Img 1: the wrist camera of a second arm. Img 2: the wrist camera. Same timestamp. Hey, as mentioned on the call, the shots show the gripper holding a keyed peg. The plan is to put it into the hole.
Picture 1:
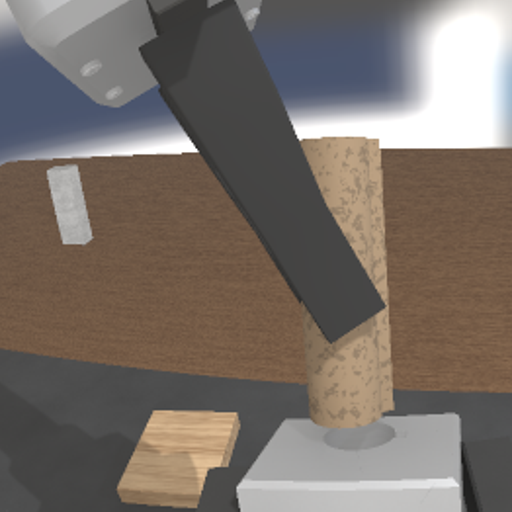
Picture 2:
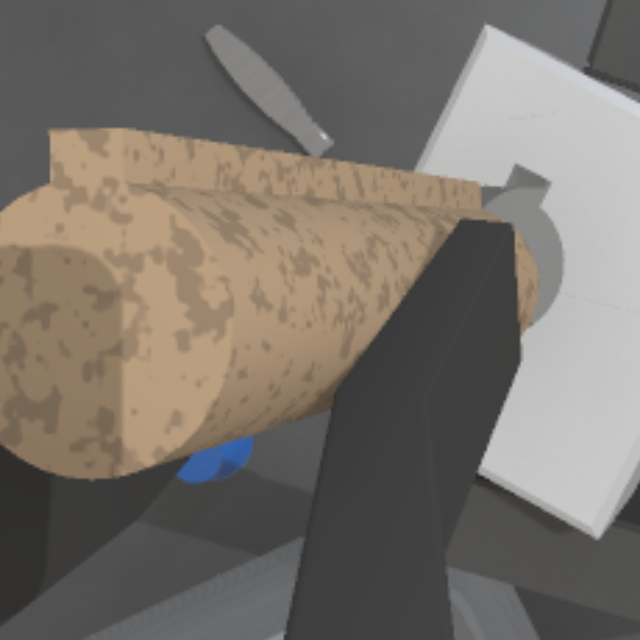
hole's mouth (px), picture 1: (359, 435)
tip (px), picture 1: (346, 415)
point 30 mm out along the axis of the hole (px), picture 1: (348, 327)
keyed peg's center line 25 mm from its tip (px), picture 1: (340, 323)
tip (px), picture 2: (462, 285)
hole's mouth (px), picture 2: (489, 262)
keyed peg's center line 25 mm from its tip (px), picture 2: (381, 295)
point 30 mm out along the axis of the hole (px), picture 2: (398, 278)
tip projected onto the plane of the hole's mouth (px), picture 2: (477, 282)
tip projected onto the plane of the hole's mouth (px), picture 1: (348, 435)
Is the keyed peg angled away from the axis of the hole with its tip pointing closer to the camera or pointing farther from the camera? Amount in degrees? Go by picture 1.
0°
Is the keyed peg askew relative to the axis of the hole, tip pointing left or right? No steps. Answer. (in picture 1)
left
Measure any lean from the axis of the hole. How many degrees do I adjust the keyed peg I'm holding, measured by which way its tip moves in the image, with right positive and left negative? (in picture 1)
2°
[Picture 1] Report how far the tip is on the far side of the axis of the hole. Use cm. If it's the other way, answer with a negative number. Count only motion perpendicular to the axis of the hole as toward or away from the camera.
0.07
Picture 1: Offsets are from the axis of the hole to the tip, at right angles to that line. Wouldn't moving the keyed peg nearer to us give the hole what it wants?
Yes
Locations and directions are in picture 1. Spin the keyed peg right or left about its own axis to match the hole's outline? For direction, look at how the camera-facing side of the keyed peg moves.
left
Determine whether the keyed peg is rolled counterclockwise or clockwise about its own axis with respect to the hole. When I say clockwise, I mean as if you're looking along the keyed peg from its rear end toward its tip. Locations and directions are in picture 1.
counterclockwise
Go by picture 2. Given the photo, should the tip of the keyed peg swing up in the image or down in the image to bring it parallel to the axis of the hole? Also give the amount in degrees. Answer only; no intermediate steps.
2° up
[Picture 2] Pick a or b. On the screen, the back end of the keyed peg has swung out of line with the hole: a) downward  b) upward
b
